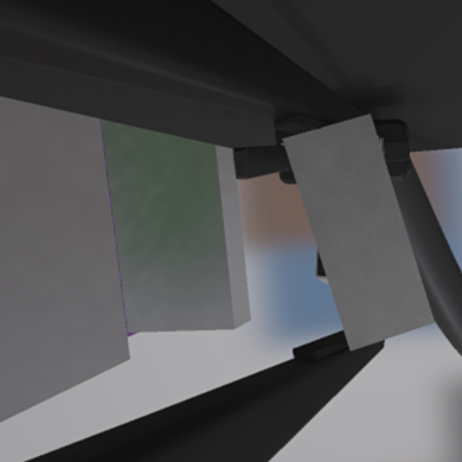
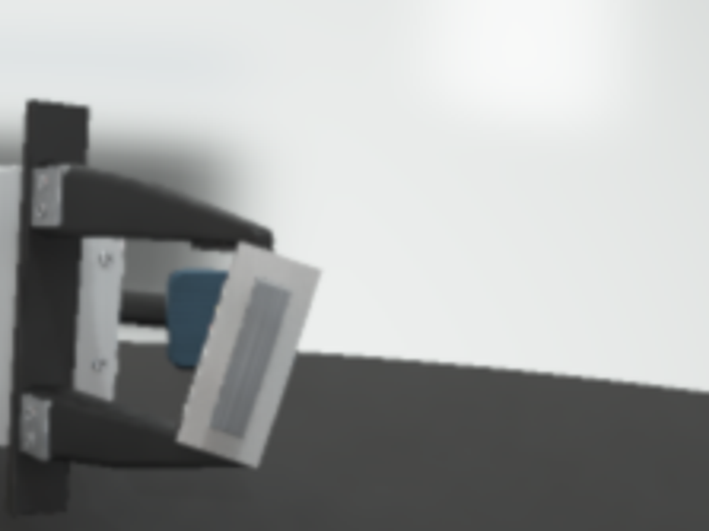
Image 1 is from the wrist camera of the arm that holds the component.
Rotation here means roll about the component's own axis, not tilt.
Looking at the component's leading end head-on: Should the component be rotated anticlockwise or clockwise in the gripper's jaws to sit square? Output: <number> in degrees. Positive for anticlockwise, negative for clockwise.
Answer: 13
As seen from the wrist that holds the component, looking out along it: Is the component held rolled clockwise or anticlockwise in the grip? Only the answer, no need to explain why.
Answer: anticlockwise
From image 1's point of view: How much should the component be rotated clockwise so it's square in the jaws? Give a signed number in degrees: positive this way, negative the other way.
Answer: 13
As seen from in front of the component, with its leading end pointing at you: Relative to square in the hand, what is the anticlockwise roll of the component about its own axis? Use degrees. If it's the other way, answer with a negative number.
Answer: -13
